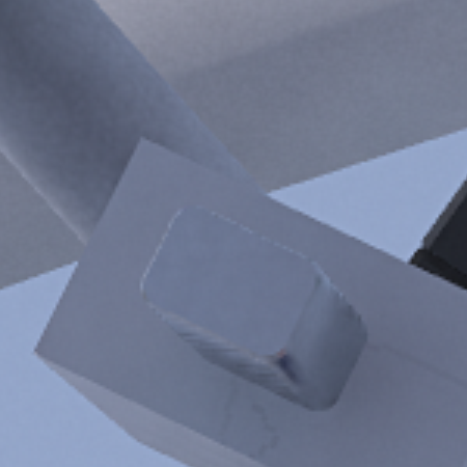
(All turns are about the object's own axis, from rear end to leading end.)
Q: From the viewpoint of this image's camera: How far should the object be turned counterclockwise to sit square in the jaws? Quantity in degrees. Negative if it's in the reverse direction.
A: -9
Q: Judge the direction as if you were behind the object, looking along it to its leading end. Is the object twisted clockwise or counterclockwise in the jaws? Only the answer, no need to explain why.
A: Clockwise
